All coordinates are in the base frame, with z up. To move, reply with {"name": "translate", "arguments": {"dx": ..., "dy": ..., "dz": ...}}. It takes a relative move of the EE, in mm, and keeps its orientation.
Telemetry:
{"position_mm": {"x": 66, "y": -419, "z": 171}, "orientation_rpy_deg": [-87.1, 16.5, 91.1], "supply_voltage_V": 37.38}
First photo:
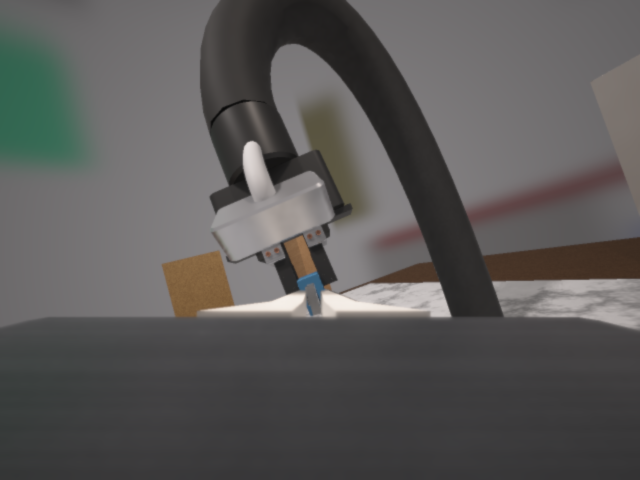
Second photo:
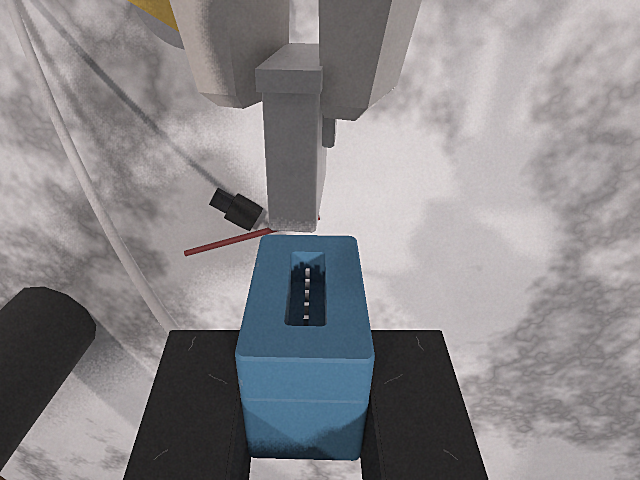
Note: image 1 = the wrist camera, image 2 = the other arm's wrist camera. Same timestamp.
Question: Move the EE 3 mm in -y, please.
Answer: {"name": "translate", "arguments": {"dx": 0, "dy": -3, "dz": 0}}
